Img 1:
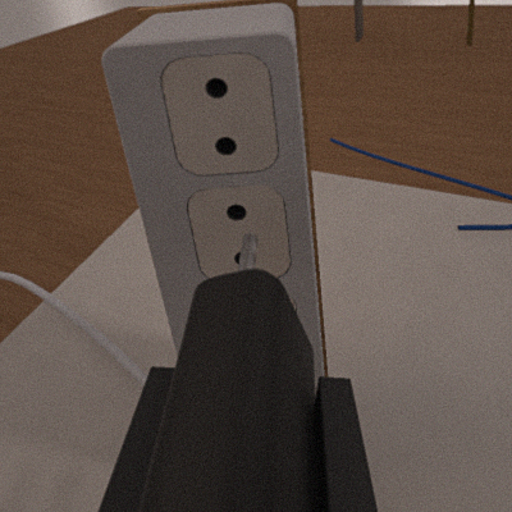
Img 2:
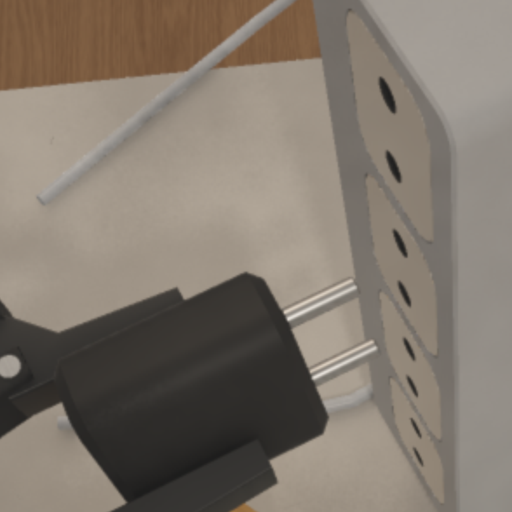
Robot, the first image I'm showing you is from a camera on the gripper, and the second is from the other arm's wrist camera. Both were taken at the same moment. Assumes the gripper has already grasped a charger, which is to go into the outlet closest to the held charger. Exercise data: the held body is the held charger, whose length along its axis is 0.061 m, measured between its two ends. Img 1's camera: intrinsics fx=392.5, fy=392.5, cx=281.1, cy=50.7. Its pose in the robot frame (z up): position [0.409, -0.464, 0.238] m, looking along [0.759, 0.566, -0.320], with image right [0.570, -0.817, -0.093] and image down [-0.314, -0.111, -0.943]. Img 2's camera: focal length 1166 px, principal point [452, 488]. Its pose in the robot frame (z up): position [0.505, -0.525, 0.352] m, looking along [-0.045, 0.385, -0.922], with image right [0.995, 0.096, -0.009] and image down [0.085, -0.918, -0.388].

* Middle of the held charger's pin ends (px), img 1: [261, 260]
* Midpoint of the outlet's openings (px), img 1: [240, 236]
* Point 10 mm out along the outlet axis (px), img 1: [236, 261]
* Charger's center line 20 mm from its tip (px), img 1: [255, 331]
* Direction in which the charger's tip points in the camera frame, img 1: [0.03, -0.38, 0.92]
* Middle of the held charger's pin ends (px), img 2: [367, 316]
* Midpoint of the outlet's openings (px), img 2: [402, 269]
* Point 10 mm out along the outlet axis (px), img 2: [360, 288]
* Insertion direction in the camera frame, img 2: [0.88, -0.45, 0.18]
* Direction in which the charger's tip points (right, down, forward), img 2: [0.89, -0.45, 0.11]
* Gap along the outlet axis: 1.22 cm
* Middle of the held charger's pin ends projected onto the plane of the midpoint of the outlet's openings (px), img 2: [419, 292]
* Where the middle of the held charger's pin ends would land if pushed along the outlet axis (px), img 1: [264, 229]
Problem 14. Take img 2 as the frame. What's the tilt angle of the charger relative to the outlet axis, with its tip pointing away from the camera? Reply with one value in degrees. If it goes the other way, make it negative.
-4
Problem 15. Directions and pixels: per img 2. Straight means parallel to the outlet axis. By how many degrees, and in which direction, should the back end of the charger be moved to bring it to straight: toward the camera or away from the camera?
4°, toward the camera
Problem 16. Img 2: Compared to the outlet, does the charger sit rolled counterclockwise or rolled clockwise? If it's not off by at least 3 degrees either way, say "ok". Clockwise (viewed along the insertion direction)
Counterclockwise
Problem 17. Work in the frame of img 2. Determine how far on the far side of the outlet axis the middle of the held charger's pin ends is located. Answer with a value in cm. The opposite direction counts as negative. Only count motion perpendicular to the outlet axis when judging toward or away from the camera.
-0.59
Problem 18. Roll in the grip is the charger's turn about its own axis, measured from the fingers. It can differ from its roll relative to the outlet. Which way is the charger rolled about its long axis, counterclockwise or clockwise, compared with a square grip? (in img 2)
Counterclockwise
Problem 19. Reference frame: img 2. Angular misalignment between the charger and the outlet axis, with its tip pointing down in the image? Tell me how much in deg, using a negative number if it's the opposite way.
0
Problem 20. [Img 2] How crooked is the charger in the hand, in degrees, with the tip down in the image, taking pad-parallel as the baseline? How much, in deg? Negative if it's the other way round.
1
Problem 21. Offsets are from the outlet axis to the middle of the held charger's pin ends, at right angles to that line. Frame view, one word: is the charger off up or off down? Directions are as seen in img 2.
down
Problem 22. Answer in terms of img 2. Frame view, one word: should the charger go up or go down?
up
